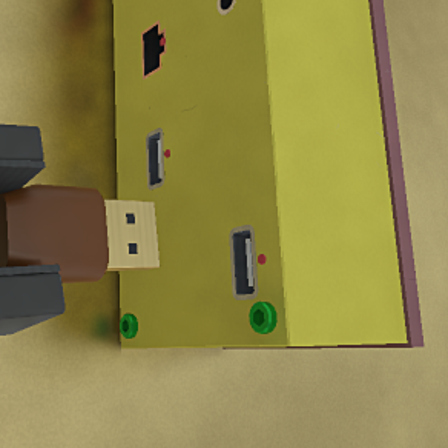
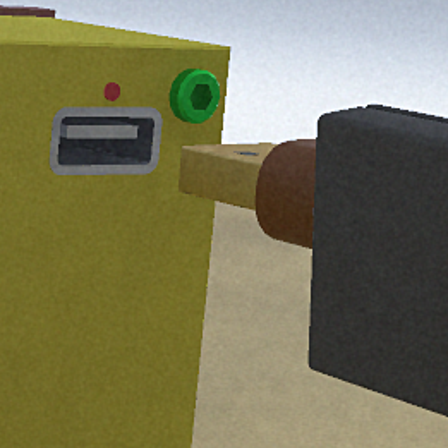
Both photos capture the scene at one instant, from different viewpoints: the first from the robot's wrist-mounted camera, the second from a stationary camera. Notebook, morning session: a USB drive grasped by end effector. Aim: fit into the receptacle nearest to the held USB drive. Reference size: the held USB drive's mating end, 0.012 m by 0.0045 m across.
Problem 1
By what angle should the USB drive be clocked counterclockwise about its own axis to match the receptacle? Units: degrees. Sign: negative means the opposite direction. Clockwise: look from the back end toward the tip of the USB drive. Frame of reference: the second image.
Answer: -1
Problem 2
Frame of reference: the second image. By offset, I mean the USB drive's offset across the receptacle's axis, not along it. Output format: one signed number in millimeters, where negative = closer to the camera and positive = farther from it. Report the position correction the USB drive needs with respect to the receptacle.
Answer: 3.8
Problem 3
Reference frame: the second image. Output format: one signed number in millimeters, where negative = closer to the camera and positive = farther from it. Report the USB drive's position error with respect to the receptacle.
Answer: -3.8
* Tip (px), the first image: (150, 236)
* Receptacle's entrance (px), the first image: (243, 262)
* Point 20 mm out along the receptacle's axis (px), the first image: (163, 257)
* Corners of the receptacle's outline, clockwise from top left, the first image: (232, 233), (250, 229), (254, 293), (236, 295)
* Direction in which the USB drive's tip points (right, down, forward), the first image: [0.84, 0.04, 0.54]
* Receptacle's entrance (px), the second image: (106, 141)
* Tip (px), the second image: (223, 166)
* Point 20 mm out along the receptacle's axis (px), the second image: (228, 170)
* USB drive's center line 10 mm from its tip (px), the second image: (298, 183)
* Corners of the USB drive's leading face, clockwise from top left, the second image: (179, 145), (270, 141), (266, 186), (176, 191)
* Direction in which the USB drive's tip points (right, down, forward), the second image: [-0.54, -0.15, 0.83]
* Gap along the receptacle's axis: 23.5 mm
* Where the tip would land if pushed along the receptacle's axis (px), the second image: (80, 131)
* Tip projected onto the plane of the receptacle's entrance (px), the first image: (245, 243)
